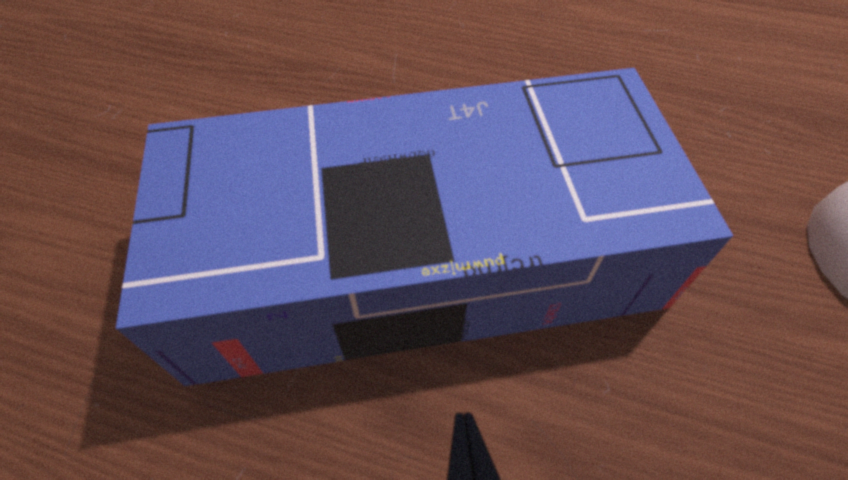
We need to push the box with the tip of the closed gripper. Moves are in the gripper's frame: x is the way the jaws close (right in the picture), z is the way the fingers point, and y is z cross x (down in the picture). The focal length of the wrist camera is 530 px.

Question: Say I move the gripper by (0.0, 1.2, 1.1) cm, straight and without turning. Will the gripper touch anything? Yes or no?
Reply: No

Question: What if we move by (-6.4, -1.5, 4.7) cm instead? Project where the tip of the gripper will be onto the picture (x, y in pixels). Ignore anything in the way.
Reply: (255, 300)

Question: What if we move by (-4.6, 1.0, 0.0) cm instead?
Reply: (280, 460)

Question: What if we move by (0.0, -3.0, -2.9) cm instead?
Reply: (477, 361)
